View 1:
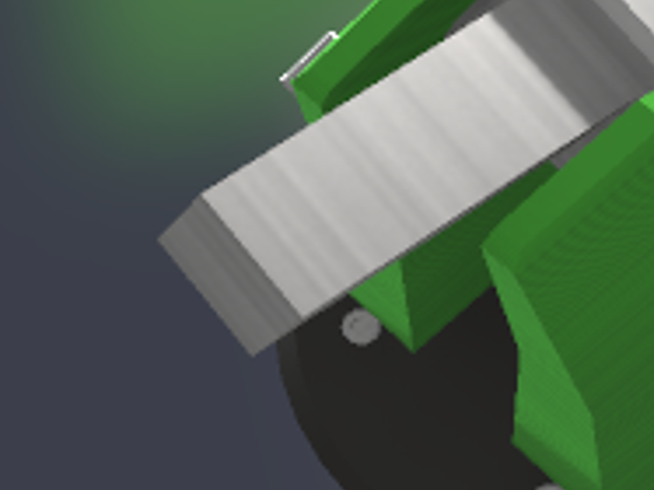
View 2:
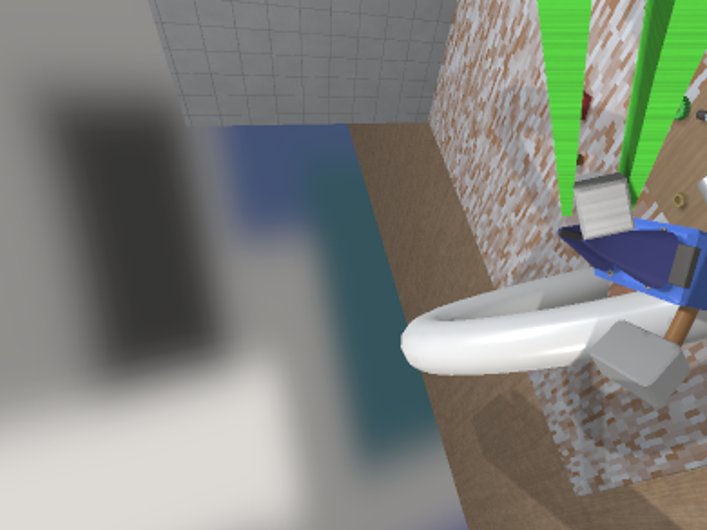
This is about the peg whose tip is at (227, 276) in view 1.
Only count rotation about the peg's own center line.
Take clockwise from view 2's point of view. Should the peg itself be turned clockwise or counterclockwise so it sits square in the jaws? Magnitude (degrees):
Clockwise, 13 deg

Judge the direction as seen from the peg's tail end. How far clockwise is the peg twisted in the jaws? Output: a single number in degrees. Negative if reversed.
-13

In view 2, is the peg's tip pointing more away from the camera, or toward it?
Away
